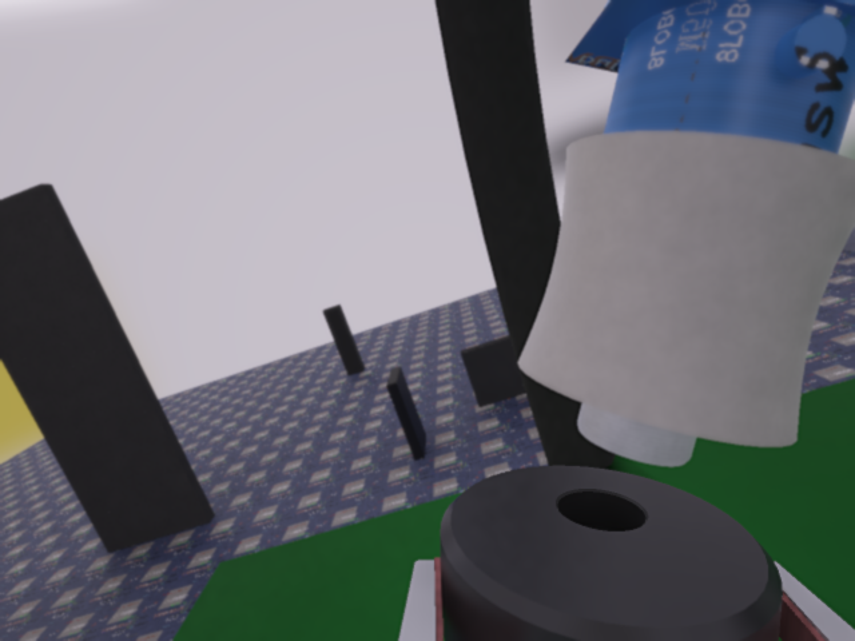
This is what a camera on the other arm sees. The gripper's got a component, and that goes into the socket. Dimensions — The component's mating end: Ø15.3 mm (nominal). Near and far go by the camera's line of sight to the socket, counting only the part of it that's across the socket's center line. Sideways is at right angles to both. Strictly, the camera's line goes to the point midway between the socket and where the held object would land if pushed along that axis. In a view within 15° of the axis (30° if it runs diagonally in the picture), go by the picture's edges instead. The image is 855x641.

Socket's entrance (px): [600, 508]
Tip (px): [630, 442]
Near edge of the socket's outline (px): [598, 528]
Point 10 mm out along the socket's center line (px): [602, 457]
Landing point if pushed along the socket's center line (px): [623, 579]
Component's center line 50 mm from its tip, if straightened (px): [649, 74]
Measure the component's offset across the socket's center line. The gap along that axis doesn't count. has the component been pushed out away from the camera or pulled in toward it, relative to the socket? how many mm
pulled in toward the camera, 22 mm
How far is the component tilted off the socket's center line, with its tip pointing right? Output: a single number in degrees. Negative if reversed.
-11
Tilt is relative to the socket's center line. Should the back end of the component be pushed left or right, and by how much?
Left, 11°
